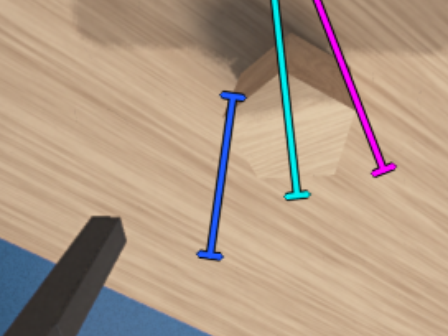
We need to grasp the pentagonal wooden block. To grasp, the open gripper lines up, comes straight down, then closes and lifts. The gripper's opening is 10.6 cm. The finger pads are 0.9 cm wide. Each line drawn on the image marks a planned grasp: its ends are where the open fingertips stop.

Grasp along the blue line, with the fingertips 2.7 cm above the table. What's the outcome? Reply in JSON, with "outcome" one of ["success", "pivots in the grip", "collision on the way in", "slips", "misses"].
{"outcome": "collision on the way in"}
